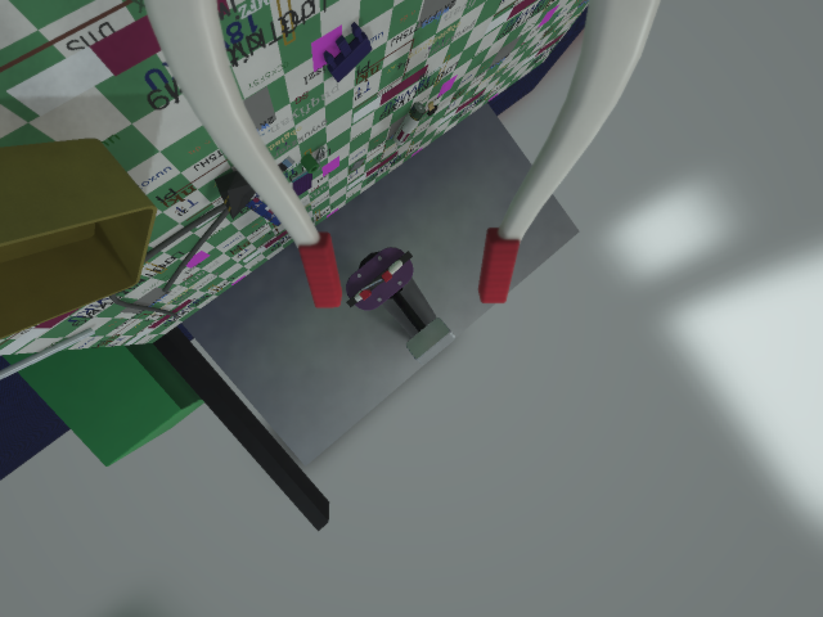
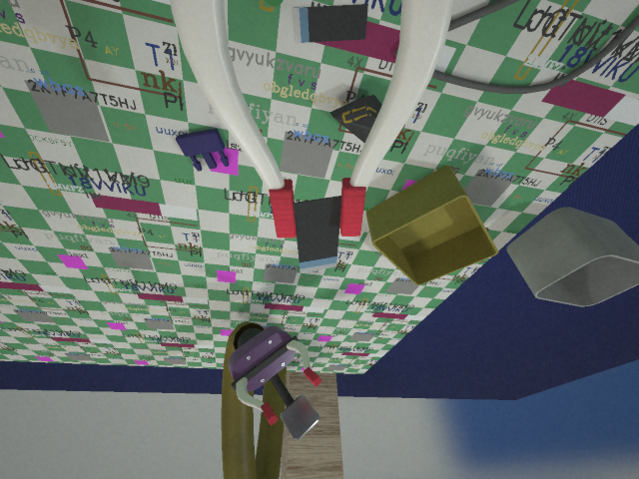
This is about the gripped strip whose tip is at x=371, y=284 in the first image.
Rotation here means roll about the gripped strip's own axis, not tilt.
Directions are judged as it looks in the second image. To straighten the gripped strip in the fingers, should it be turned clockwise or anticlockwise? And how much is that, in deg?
11° clockwise
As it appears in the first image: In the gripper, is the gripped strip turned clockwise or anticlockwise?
Clockwise
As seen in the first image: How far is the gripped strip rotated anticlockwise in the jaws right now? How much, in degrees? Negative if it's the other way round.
-11
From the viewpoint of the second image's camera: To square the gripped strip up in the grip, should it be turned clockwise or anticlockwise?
Clockwise
